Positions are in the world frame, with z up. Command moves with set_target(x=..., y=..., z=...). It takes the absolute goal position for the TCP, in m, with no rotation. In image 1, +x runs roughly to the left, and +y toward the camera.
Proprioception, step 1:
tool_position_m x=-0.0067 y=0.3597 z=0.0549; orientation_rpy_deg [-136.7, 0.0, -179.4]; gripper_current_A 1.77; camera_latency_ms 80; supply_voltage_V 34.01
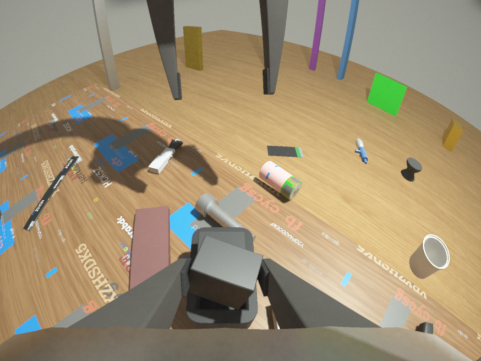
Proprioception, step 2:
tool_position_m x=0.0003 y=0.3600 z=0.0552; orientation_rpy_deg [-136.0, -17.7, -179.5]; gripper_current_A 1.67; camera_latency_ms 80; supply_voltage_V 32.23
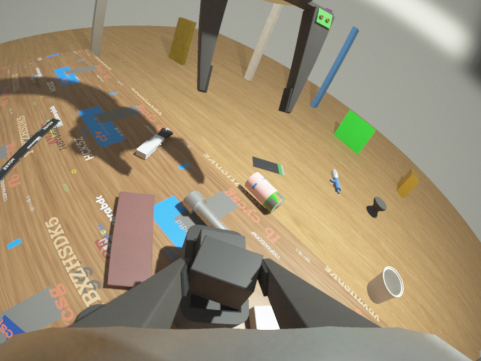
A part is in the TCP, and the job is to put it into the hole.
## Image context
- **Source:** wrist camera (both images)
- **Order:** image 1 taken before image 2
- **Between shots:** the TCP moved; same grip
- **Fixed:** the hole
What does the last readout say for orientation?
[-136.0, -17.7, -179.5]
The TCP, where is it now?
x=0.0003 y=0.3600 z=0.0552
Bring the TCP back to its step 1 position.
set_target(x=-0.0067, y=0.3597, z=0.0549)
